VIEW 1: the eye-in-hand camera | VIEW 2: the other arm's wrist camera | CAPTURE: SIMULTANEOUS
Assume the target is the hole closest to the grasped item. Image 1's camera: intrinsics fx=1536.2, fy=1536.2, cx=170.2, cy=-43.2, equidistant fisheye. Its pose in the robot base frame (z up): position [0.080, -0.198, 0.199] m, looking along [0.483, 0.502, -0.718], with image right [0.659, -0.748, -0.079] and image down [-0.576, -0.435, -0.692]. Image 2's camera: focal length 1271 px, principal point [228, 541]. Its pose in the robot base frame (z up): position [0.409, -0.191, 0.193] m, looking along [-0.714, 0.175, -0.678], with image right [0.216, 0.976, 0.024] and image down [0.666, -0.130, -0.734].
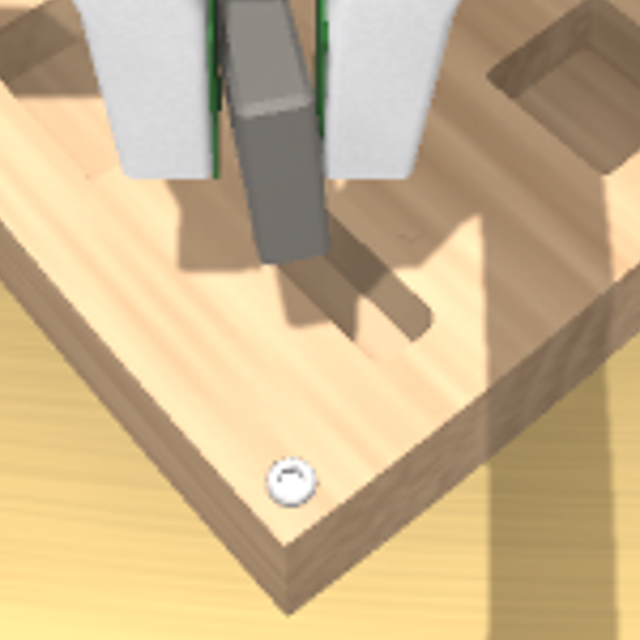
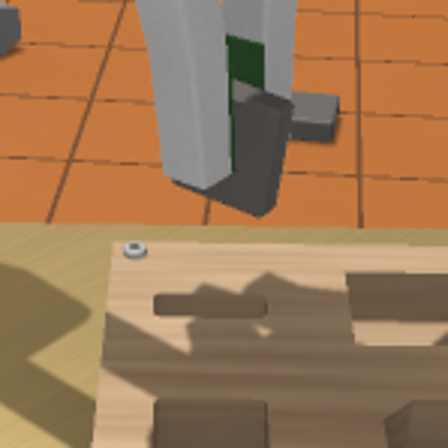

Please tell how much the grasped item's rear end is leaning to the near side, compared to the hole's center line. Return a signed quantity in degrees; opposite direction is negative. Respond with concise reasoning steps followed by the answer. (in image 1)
If it were straight, the grasped item would be seen about 35° from end-on
It's seen about 41° from end-on
Its rear end leans 41 - 35 = 6° to the far side, so its lower end points to the near side
Answer: -6
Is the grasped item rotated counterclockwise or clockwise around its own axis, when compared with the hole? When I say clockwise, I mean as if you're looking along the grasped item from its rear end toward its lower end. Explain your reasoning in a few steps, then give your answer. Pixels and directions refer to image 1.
Across its lower end, its midline runs from [252, 190] to [305, 180]
Matched to the hole, that would run from [257, 199] to [300, 171]
So it's rolled about 29° clockwise
Answer: Clockwise
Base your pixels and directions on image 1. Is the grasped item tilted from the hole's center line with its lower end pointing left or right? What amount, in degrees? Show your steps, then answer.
Lower end at [279, 185]
20 mm back along its center line: [261, 58]
If it were straight, that would be at [274, 72]
The difference has a component of 13.4 px left
At about 9.74 px/mm, that's 13.4 / 9.74 = 1.4 mm
Its rear end leans asin(1.4 / 20) = 4° that way, so its lower end points right
Answer: 4° right
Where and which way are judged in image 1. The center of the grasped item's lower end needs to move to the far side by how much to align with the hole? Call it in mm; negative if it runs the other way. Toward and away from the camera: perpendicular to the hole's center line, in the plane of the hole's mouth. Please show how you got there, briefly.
Image 1: lower end at [279, 185], hole at [340, 275]
Image 2: lower end at [222, 196], hole at [210, 305]
Let g be the gap along the axis, d the offset away from image 1's camera, and s the offset to the right in image 1
s ≈ -7.2 mm
In image 1 it looks 10.1 mm out along the axis: 0.53 g + 0.85 d + 0.03 s = 10.1
In image 2 it looks 23.9 mm out along the axis: 0.85 g - 0.33 d - 0.42 s = 23.9
Solving: g = 23.6 mm, d = -2.6 mm
Answer: 2.6
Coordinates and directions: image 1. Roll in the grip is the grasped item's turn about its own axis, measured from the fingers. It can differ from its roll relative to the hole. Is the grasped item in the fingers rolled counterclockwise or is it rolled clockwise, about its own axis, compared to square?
Counterclockwise
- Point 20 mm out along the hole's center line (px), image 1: [342, 184]
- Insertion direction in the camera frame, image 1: [0.08, 0.69, 0.72]
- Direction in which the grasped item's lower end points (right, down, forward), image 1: [0.14, 0.76, 0.64]
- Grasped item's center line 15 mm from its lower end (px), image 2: [232, 132]
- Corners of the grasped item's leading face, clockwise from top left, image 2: [173, 184], [187, 174], [272, 208], [259, 218]
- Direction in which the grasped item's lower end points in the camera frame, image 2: [-0.14, 0.72, 0.68]
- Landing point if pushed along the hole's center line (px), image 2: [220, 288]
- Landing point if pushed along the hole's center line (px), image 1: [283, 294]
